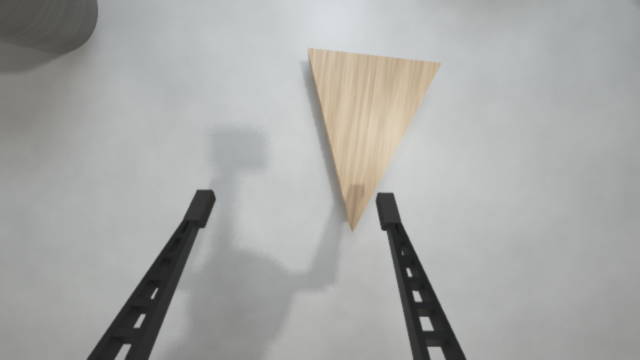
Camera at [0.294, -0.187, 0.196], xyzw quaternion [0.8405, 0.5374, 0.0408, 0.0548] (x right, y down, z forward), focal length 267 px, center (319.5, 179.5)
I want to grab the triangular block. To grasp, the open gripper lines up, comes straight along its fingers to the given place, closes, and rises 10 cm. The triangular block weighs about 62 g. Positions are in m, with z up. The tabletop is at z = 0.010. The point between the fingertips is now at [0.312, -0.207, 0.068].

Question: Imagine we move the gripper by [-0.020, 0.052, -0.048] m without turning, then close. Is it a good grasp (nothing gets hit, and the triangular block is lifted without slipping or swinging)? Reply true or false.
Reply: true
